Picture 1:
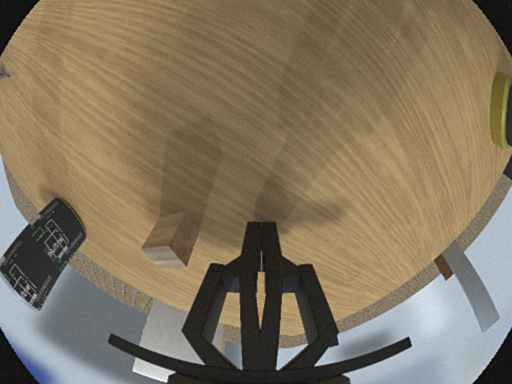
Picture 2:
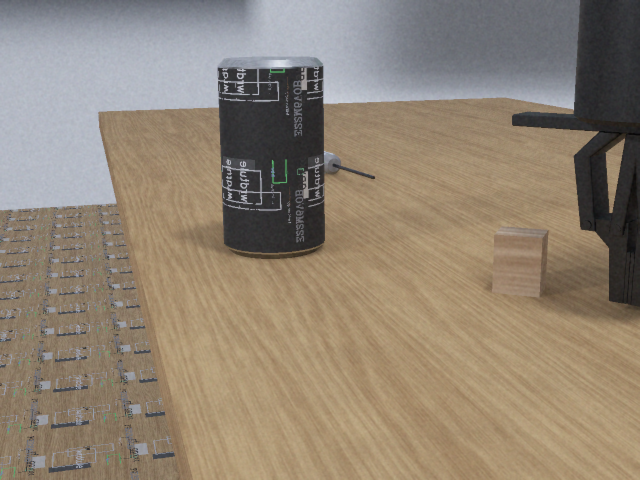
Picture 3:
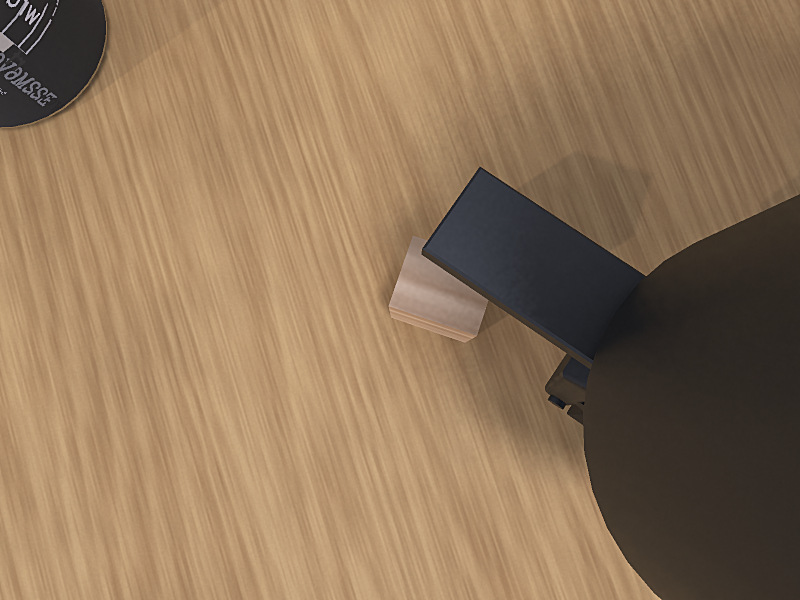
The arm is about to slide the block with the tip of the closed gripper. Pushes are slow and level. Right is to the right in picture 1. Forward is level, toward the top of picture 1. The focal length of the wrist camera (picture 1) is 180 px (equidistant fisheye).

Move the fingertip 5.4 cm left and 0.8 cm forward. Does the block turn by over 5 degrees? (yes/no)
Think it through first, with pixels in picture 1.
The push goes from [261, 231] to [182, 219].
In picture 1, it goes mostly left.
The center of mass is at [171, 240]. Projected to the push's height, it's at [176, 229].
The push's line passes above the center of mass.
Pushing left, above the center of mass, turns it counterclockwise.
Answer: yes
